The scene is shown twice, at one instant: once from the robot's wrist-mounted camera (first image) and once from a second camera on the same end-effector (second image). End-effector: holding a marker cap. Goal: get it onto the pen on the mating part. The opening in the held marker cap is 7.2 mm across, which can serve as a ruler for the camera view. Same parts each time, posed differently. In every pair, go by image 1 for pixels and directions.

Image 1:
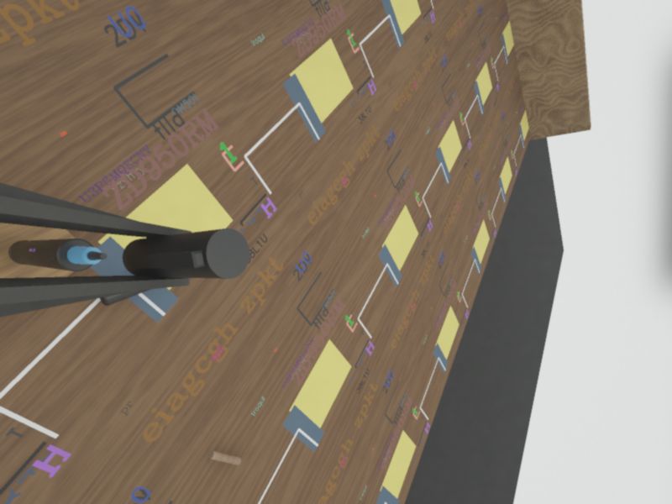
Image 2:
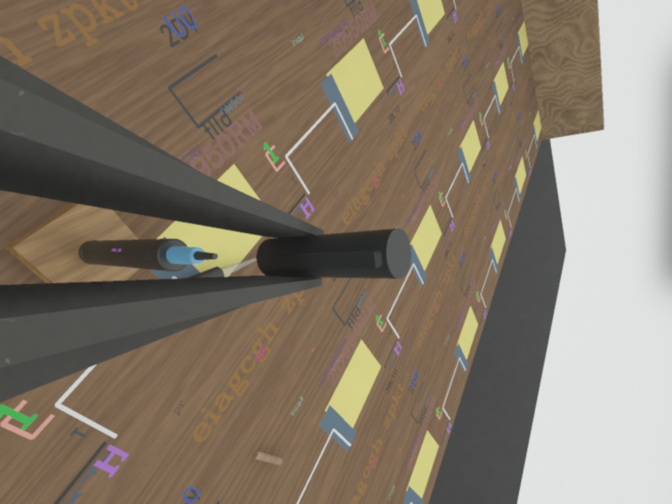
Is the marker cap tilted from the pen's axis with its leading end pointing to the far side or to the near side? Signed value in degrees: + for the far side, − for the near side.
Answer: -1.2
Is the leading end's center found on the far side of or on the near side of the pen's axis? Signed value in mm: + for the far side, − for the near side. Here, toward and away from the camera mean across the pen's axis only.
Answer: 1.5
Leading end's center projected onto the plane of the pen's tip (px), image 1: (108, 256)
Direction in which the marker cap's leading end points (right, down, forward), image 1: [-0.78, 0.02, 0.63]
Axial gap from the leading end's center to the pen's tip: 26.7 mm

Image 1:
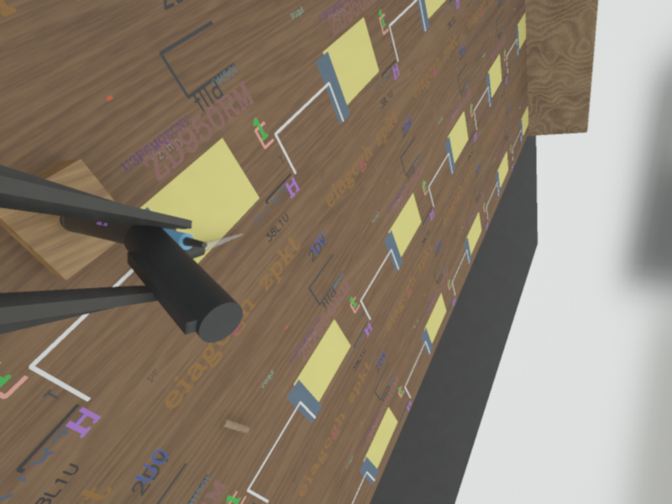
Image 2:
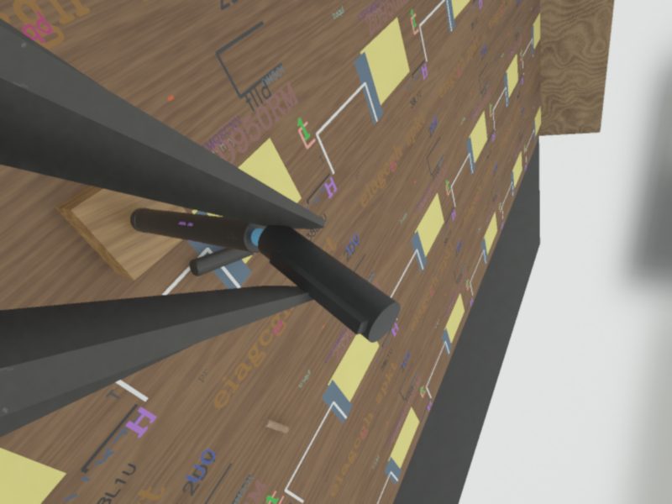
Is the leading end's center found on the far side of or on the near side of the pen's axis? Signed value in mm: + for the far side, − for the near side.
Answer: -23.1
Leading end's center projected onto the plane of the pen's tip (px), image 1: (136, 236)
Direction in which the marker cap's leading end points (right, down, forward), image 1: [-0.70, -0.49, 0.53]
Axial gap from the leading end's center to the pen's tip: 4.9 mm

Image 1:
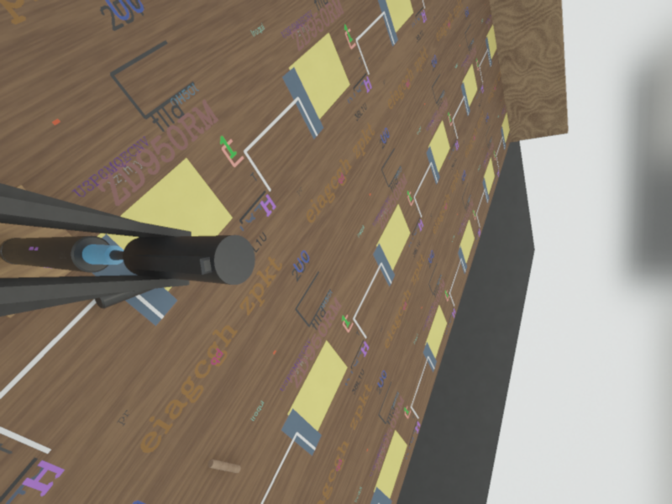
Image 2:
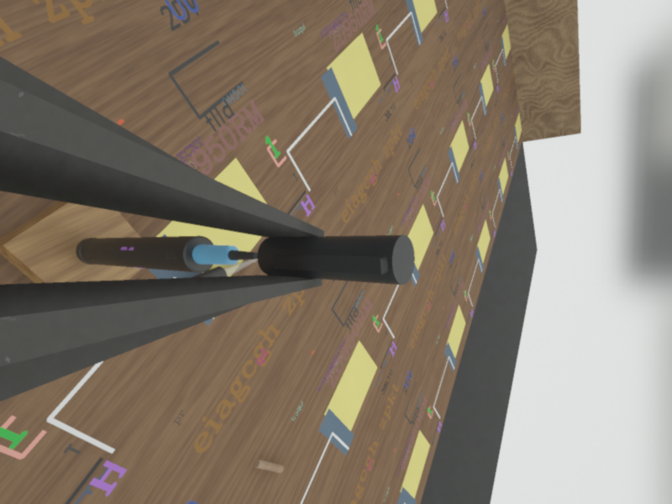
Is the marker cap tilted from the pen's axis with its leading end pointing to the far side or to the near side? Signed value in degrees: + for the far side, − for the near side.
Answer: 0.0
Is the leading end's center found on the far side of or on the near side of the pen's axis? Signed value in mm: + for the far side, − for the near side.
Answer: 0.0
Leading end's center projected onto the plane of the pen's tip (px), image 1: (131, 255)
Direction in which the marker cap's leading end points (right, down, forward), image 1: [-0.80, -0.03, 0.60]
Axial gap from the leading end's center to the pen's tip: 6.5 mm

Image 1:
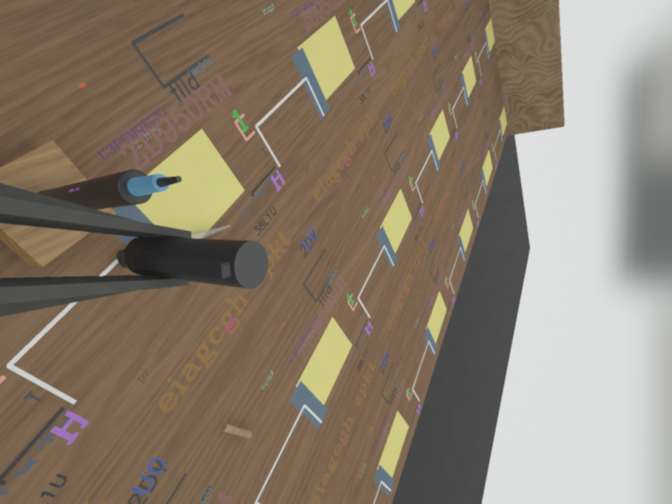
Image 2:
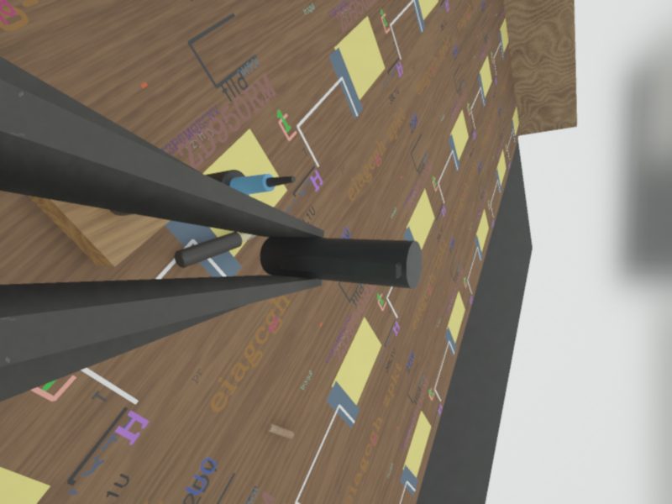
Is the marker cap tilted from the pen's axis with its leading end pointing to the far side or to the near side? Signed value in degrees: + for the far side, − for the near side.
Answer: -5.3
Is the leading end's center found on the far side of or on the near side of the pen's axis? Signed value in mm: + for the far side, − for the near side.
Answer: -18.3
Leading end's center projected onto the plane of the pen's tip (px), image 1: (133, 255)
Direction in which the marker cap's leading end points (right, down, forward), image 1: [-0.86, -0.06, 0.50]
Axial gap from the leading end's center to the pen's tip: 5.5 mm

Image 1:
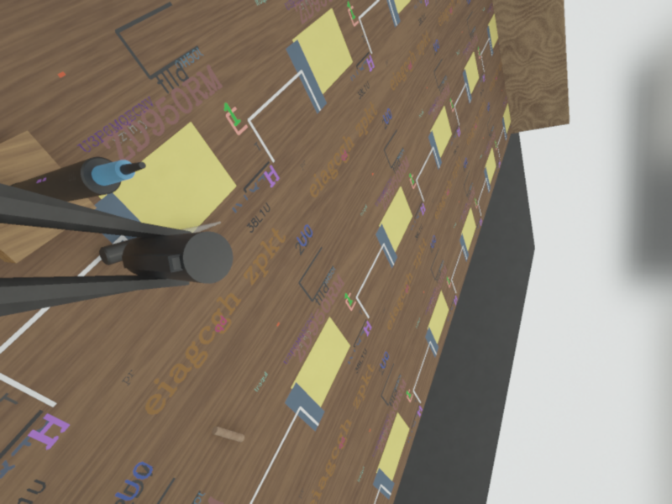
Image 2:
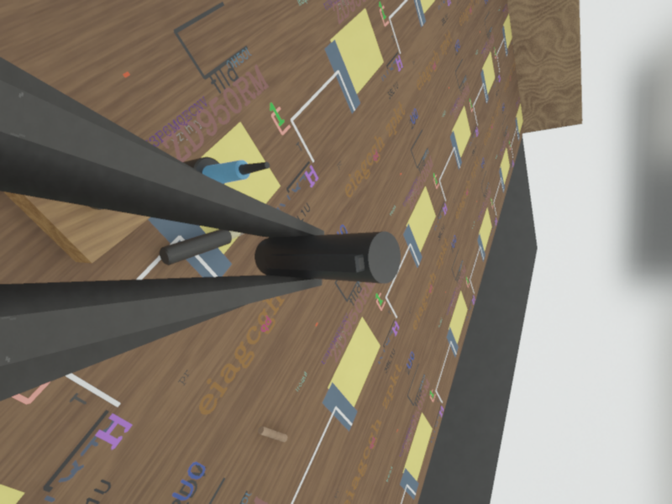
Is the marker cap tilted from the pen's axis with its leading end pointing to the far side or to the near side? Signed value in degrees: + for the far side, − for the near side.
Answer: 8.3
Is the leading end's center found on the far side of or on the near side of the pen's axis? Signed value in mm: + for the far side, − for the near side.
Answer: -6.8
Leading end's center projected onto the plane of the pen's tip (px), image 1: (138, 256)
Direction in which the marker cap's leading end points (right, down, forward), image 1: [-0.70, -0.01, 0.71]
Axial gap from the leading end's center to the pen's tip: 3.0 mm

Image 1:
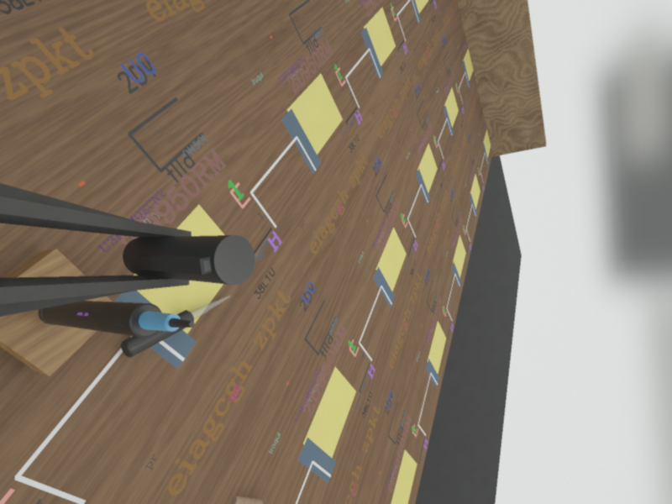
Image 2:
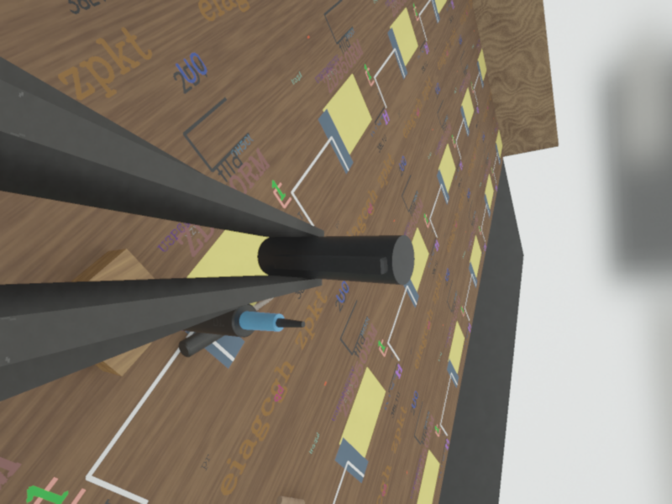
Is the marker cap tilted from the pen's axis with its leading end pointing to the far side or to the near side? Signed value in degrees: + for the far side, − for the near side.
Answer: 1.3
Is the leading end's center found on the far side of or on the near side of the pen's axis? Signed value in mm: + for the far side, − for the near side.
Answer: -19.7
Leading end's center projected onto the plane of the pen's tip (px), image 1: (135, 257)
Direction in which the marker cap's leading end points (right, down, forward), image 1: [-0.80, -0.03, 0.60]
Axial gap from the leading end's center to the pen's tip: 4.0 mm
